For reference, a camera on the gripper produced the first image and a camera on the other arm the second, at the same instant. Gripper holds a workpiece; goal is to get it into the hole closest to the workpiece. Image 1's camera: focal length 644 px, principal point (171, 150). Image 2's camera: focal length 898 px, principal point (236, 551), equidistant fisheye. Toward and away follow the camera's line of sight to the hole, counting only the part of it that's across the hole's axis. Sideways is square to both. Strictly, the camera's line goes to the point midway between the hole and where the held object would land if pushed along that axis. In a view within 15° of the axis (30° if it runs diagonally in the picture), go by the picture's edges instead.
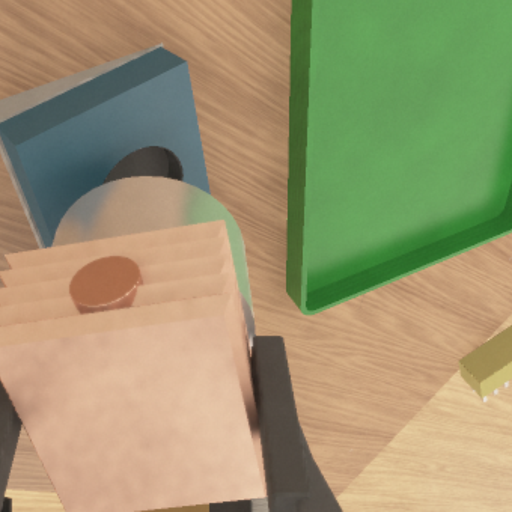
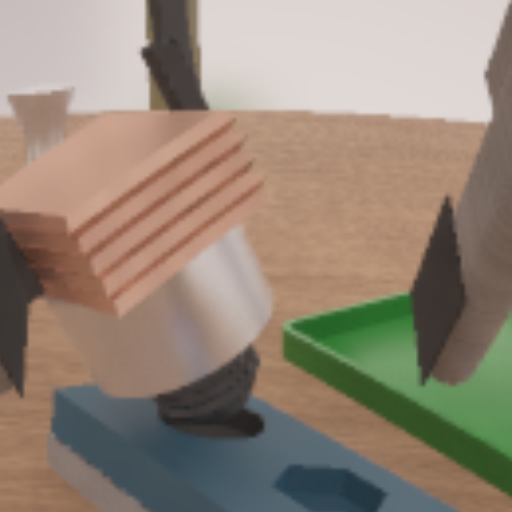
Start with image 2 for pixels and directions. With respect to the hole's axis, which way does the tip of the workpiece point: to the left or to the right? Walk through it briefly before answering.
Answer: Tip at (218, 400)
50 mm back along its center line: (135, 248)
If it were straight, that would be at (244, 218)
The difference has a component of 101.3 px to the left
At about 4.05 px/mm, that's 101.3 / 4.05 = 25.0 mm
Its tail end leans asin(25.0 / 50) = 30° that way, so its tip points to the right
=> right
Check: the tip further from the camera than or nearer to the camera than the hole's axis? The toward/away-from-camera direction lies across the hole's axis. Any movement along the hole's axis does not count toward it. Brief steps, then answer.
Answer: Image 2: tip at (218, 400), hole at (212, 417)
Image 1: tip at (152, 206), hole at (142, 191)
Let g be the gap along the axis, d the offset away from image 2's camera, and s the offset to the right in image 2
s ≈ 1.0 mm
In image 2 it looks 4.7 mm out along the axis: 0.93 g + 0.36 d = 4.7
In image 1 it looks 1.2 mm across the axis (down is positive): -0.91 d - 0.41 s = 1.2
Solving: g = 5.7 mm, d = -1.8 mm
=> nearer
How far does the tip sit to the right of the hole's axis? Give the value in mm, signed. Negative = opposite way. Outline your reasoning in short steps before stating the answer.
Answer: Tip at (218, 400), hole at (212, 417)
Gap along the axis ≈ 5.8 mm
Pushed straight in, it lands at (215, 420)
Its miss has a component of 3.5 px to the right
Scale that way ≈ 3.66 px/mm
Offset = 3.5 / 3.66 = 1.0 mm
=> 1.0
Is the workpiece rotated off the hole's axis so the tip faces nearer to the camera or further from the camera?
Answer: further
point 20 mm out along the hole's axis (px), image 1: (179, 224)
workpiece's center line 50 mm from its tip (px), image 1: (144, 330)
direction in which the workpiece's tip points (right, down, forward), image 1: [0.01, -0.50, 0.87]
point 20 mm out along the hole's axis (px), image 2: (221, 348)
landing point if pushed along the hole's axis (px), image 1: (142, 196)
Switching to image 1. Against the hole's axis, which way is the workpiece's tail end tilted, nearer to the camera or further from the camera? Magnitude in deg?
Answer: nearer, 23°
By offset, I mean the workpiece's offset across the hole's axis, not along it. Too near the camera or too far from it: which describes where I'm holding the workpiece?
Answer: Too far from it.
